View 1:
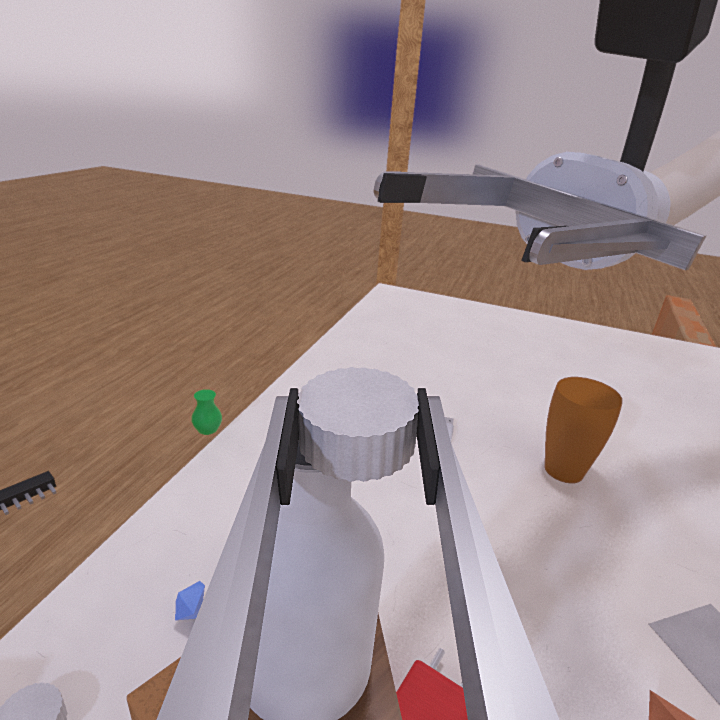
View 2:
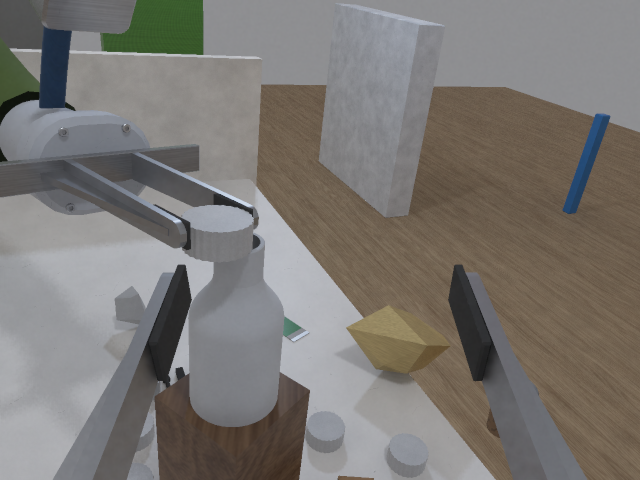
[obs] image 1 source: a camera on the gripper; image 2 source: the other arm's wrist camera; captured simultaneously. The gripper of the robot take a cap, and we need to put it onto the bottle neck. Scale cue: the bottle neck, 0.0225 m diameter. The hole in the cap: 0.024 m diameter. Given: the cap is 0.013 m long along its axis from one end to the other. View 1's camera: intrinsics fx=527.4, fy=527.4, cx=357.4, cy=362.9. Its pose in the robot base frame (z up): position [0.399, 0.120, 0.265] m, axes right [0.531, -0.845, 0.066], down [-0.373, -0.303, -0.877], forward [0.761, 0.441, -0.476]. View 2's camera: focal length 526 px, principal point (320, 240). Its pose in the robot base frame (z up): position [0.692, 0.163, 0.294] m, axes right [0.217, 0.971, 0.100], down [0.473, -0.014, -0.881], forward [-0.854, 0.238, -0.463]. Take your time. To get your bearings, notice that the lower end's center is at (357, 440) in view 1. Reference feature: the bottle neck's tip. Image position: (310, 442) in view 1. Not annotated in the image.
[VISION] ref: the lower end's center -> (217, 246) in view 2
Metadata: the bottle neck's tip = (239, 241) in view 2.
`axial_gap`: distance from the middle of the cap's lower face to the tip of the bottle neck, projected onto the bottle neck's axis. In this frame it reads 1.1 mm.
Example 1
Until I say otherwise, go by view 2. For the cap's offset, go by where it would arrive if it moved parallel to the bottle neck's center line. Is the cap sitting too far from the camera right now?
No
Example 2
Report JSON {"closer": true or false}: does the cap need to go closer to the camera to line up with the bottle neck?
{"closer": false}
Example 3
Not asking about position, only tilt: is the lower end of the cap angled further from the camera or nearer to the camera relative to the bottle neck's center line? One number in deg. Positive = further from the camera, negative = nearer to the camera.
-3
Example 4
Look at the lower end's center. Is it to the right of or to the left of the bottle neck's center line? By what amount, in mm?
Left, 9.4 mm
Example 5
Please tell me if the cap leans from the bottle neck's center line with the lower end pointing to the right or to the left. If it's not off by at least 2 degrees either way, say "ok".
ok
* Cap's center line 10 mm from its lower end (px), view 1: (358, 408)
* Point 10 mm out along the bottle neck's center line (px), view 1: (311, 409)
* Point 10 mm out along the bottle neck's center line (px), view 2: (240, 220)
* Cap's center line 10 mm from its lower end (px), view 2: (217, 224)
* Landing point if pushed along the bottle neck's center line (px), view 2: (217, 248)
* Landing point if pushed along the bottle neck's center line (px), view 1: (356, 444)
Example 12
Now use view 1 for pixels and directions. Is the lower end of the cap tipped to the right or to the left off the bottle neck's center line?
Right
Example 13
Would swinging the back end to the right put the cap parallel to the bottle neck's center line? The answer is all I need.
Yes
